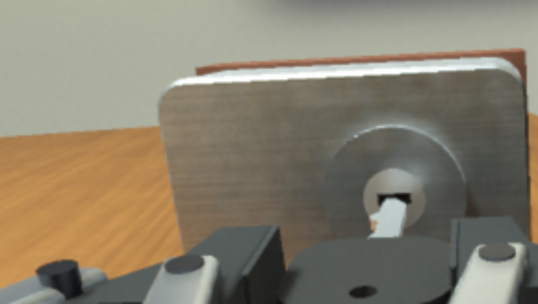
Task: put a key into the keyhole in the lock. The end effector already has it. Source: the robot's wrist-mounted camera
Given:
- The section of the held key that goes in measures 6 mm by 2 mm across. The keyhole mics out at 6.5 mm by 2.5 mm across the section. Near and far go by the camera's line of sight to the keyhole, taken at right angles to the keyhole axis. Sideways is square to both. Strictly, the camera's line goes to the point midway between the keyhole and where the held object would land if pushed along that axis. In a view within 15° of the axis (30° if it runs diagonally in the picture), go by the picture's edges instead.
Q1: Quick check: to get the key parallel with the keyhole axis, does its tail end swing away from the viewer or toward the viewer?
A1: toward
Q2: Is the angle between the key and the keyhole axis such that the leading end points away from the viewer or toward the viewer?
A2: toward
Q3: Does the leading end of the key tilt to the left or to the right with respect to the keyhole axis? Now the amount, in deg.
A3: left, 4°
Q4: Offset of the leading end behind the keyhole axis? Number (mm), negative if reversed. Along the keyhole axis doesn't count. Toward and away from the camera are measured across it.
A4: 0
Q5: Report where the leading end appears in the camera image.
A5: x=391, y=204
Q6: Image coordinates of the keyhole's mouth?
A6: x=394, y=199
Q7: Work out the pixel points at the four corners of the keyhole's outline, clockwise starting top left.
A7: x=376, y=193, x=410, y=192, x=411, y=205, x=378, y=206
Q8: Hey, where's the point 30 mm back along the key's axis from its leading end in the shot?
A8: x=372, y=270
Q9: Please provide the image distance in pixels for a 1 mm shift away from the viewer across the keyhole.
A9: 5.0
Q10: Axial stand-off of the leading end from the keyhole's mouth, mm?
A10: 4 mm
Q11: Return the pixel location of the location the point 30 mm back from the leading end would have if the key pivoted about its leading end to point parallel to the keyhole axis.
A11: x=366, y=251
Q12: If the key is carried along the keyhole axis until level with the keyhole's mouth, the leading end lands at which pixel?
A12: x=393, y=199
